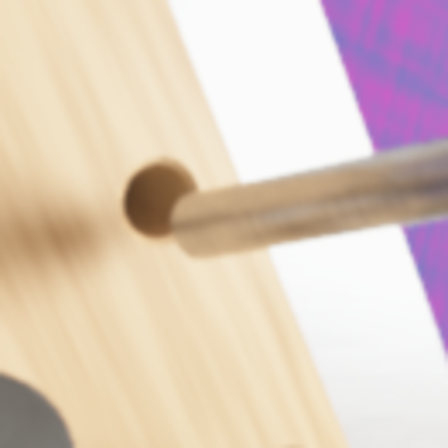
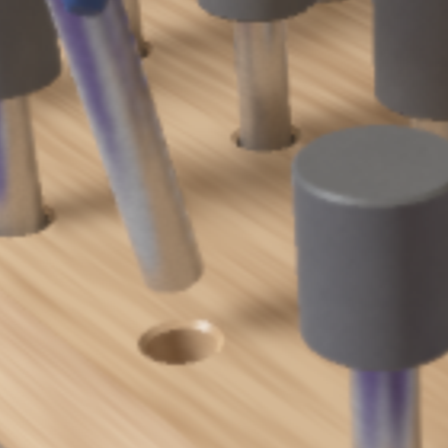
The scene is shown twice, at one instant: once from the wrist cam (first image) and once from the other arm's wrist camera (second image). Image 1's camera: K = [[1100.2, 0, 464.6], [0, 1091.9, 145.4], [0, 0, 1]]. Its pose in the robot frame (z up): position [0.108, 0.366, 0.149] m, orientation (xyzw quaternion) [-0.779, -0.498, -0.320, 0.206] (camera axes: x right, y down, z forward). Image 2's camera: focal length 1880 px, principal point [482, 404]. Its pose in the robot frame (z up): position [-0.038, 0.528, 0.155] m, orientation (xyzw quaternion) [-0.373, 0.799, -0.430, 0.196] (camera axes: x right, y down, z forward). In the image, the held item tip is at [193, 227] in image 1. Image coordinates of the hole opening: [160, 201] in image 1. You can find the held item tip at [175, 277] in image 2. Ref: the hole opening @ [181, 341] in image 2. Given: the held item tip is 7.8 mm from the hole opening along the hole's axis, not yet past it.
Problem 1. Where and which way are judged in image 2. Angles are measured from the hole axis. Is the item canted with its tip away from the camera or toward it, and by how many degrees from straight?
Tip away from the camera, 11°
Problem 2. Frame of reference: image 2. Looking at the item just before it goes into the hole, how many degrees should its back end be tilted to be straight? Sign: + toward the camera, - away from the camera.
-11°
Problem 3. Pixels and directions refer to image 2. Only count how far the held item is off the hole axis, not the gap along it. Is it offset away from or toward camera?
Away
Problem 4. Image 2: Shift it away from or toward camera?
Toward
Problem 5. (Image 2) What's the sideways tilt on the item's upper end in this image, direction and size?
Left, 10°
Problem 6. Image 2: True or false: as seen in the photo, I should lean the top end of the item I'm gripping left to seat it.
False
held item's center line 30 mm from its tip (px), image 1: [394, 188]
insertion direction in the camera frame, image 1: [-0.70, 0.00, 0.71]
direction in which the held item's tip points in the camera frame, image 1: [-0.81, 0.17, 0.56]
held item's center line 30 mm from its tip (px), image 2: [112, 85]
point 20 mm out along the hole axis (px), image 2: [168, 201]
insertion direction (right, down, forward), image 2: [-0.01, 0.83, 0.55]
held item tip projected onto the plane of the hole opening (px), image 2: [180, 330]
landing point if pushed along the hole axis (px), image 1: [158, 224]
